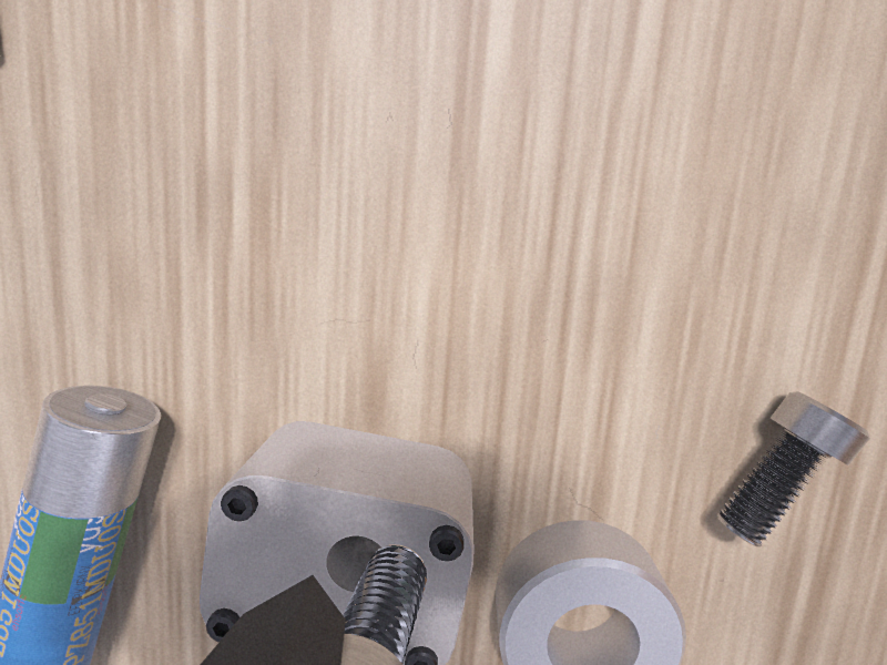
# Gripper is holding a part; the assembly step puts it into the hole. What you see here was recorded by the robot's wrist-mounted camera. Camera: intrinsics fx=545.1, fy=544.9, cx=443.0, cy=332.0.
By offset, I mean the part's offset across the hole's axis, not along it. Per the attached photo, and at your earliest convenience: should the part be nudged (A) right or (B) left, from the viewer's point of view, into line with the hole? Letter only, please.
B
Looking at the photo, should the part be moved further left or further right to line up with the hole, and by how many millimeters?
Further left, 6.9 mm
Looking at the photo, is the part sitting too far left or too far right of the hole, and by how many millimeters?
Too far right, 6.9 mm
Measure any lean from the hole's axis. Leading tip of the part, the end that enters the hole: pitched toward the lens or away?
Toward the lens
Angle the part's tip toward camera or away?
away
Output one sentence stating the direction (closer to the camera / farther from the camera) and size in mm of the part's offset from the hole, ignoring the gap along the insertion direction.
The part is 6.8 mm closer to the camera.
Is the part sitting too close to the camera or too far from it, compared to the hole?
Too close
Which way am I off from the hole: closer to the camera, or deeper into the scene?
Closer to the camera.
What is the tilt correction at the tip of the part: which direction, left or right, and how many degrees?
Left, 6°
